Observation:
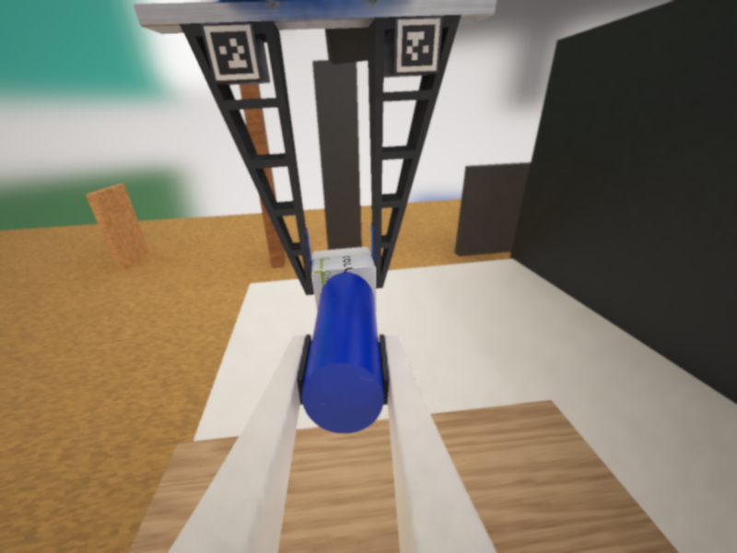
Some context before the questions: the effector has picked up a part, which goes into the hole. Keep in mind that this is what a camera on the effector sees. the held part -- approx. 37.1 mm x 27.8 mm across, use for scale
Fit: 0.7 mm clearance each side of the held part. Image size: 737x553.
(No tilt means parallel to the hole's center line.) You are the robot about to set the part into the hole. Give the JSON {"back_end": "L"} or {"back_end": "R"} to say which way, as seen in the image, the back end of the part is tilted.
{"back_end": "L"}
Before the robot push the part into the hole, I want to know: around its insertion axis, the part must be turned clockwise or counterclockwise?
Counterclockwise
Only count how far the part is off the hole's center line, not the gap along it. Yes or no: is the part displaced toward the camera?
Yes
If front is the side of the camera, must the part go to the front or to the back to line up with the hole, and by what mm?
To the back, 7.5 mm.
